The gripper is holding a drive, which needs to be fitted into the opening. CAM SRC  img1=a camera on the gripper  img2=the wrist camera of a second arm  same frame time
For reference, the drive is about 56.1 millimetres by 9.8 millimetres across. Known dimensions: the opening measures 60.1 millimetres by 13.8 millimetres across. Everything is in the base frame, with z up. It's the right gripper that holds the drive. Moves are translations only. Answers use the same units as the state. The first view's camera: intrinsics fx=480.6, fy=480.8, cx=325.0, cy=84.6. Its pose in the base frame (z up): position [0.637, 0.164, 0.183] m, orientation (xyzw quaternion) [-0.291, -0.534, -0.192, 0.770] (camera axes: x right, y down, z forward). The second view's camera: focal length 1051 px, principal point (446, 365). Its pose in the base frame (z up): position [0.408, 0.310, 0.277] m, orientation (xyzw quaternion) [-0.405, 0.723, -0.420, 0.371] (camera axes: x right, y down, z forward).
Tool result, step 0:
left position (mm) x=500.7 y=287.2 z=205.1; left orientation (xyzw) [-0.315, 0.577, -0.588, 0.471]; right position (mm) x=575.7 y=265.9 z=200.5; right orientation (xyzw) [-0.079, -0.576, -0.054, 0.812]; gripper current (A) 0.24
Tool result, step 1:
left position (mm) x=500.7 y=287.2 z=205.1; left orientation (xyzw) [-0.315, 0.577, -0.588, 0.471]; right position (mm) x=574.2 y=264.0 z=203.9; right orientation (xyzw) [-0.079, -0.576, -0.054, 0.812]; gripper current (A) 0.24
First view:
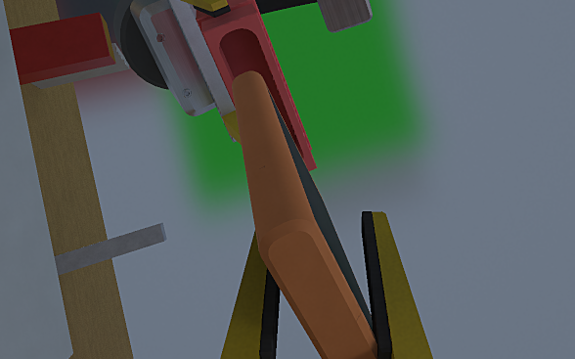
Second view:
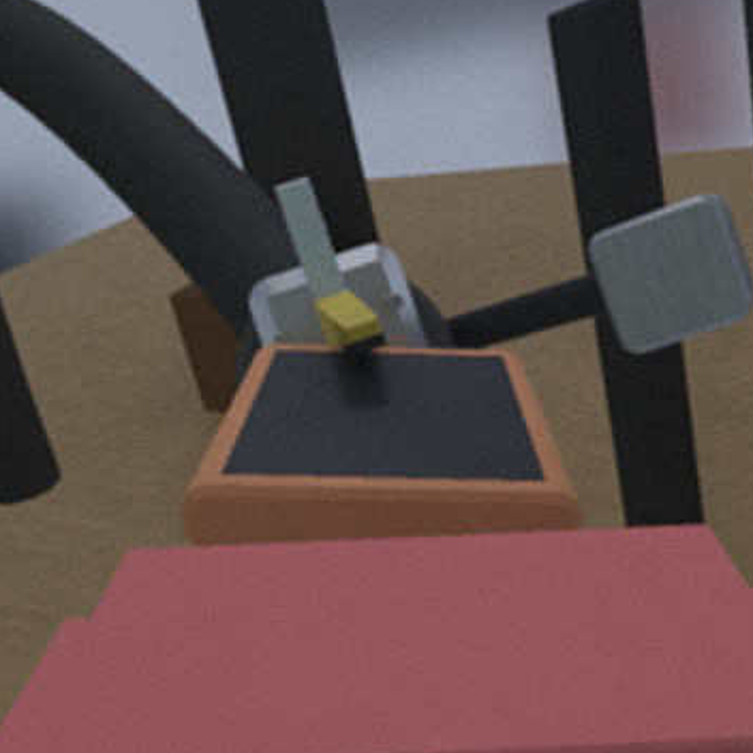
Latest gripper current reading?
0.24 A
